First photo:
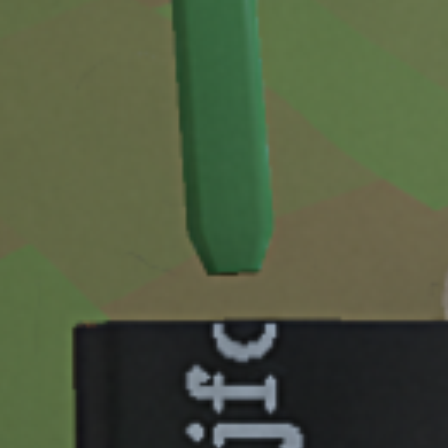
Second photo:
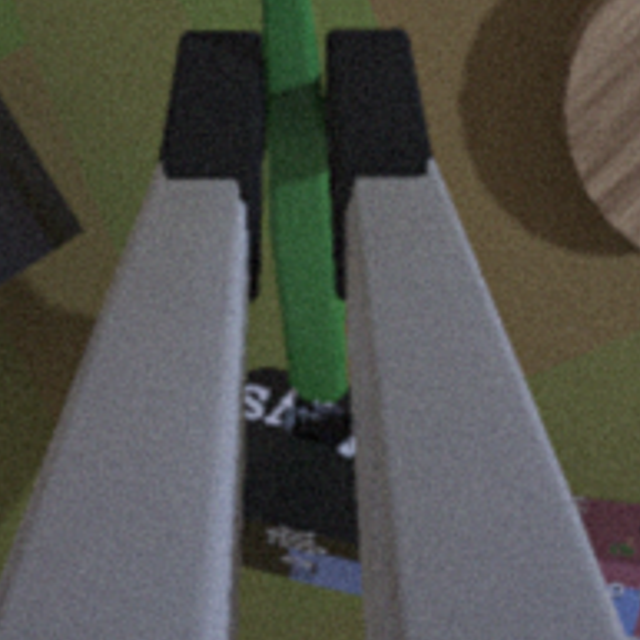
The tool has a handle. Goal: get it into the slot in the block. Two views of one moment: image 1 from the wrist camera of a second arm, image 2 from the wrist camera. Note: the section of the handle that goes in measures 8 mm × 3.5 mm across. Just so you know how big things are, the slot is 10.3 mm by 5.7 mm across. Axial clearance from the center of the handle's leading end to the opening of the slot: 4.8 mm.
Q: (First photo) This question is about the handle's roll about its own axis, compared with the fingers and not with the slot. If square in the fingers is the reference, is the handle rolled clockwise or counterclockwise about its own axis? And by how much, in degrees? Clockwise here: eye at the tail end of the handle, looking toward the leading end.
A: 12.4 deg clockwise
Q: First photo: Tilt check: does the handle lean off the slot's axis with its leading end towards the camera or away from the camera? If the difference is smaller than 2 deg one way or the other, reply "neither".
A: Towards
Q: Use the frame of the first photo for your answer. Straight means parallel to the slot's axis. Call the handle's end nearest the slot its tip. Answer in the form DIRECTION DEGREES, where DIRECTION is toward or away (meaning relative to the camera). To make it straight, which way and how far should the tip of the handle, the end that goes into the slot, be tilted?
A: away 4.5
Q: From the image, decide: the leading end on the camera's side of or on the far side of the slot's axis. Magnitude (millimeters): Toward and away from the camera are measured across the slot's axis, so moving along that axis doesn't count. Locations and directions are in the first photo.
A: 2 mm to the far side
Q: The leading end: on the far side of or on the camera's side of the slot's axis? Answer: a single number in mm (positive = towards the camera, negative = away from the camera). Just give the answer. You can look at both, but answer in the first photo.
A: -2
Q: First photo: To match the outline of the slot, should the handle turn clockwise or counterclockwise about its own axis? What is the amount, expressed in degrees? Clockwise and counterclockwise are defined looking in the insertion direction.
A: 2.3 deg clockwise
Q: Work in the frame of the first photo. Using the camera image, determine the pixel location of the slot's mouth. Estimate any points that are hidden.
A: (240, 324)
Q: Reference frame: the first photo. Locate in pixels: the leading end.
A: (234, 273)
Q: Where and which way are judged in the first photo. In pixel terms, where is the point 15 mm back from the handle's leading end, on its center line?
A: (222, 117)
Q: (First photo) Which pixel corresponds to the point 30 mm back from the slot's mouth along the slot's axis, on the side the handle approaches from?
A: (241, 2)
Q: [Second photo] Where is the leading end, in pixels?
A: (319, 395)
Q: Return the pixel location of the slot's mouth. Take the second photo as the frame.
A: (319, 423)
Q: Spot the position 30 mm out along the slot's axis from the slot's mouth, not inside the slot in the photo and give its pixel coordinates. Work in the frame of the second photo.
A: (324, 344)
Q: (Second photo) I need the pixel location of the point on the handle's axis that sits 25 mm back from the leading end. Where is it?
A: (311, 308)
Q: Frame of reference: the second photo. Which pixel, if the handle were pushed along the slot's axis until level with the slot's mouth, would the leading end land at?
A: (318, 407)
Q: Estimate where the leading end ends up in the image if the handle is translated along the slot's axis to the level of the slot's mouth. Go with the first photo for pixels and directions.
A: (234, 325)
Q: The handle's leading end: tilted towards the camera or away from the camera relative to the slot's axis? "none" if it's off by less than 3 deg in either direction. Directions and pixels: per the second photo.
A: Towards
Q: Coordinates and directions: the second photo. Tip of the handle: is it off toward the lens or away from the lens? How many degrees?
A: Toward the lens, 5.1°
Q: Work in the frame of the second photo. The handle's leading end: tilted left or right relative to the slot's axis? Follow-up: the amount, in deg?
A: 3.6 deg right
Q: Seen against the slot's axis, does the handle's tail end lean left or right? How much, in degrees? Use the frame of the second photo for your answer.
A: 3.6 deg left
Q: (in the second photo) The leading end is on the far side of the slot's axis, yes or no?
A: Yes
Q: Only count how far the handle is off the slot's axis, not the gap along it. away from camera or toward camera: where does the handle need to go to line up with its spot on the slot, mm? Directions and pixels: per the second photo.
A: toward camera, 2 mm
